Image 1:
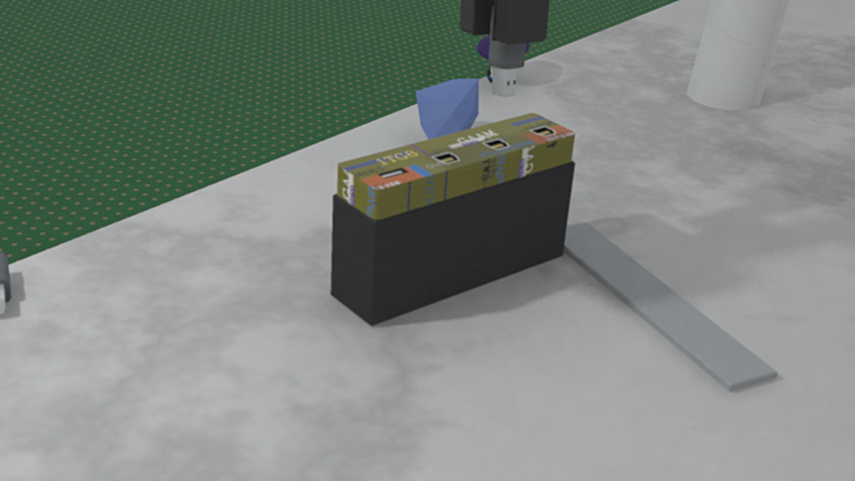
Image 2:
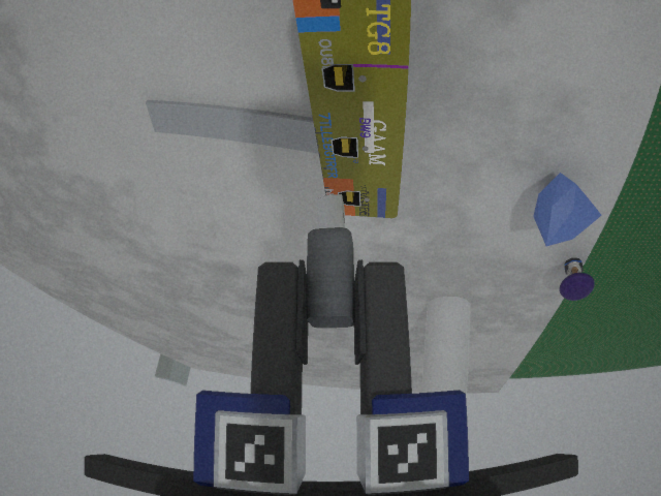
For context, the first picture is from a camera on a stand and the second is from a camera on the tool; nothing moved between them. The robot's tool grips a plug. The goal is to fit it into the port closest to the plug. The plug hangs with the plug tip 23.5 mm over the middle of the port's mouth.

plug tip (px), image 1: (504, 94)
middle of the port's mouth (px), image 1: (497, 144)
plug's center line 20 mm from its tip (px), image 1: (507, 47)
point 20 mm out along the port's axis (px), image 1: (501, 101)
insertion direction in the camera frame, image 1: [-0.06, 0.88, 0.48]
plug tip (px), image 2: (331, 202)
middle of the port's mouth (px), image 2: (344, 147)
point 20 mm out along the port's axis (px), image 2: (337, 193)
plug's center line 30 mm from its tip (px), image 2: (331, 299)
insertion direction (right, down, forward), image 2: [0.14, -0.86, 0.49]
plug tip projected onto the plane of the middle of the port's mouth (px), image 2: (340, 147)
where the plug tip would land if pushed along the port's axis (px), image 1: (499, 145)

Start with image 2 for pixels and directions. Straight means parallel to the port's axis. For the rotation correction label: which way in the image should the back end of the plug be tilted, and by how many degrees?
Left, 8.2°

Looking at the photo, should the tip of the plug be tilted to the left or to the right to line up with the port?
To the right.

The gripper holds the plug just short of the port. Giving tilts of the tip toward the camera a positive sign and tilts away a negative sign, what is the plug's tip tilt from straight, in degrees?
+3.3°

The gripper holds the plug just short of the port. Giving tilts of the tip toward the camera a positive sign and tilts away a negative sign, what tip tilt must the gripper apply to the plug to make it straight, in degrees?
-3.3°

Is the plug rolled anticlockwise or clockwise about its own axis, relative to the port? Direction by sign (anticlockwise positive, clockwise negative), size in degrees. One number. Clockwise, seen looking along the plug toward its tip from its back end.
+2.0

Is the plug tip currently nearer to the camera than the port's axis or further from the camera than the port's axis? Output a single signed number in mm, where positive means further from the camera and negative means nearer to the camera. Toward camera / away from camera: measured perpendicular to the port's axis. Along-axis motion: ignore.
0

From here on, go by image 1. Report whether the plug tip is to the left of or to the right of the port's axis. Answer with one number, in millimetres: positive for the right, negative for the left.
+1
